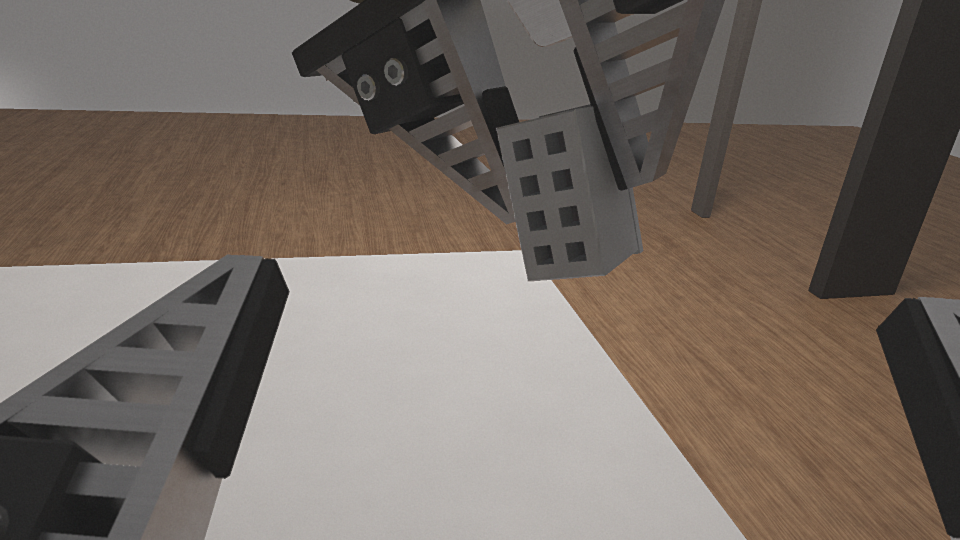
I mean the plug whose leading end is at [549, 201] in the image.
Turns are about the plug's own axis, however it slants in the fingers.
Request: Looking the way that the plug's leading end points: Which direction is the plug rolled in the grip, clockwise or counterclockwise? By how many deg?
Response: Counterclockwise, 8°
